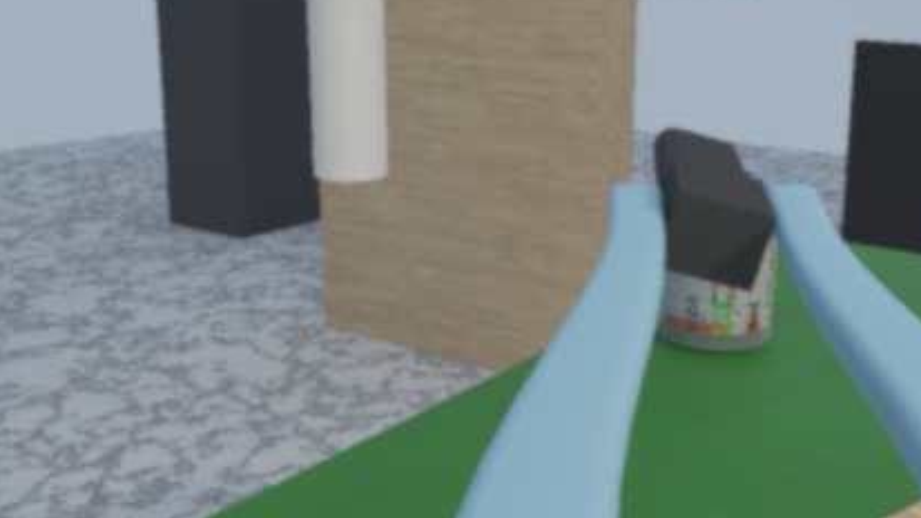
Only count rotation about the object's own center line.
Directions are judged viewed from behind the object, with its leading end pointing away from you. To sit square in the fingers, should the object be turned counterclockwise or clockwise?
counterclockwise
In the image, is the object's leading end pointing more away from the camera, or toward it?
away
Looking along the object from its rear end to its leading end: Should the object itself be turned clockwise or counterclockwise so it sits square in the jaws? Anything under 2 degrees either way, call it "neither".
counterclockwise
